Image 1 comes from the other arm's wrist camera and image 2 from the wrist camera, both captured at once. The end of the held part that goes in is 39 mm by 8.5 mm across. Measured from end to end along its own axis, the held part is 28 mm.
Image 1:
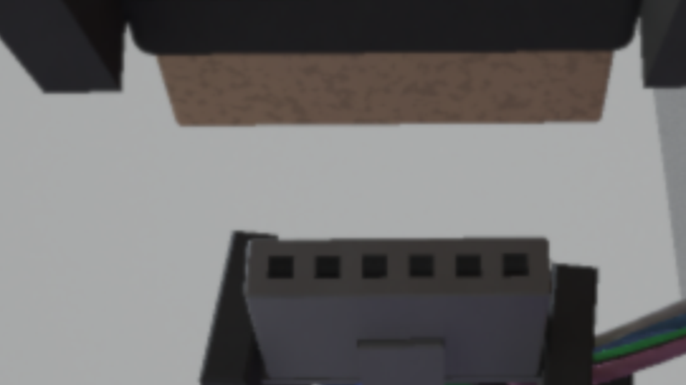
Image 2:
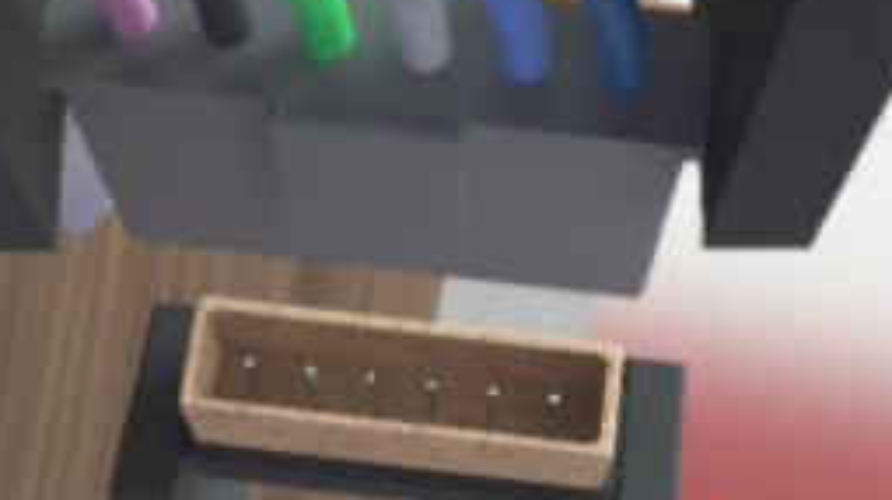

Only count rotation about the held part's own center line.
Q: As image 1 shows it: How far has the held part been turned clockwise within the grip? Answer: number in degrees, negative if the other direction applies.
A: -7
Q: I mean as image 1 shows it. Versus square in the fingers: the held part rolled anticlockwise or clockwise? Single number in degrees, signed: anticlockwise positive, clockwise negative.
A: 7
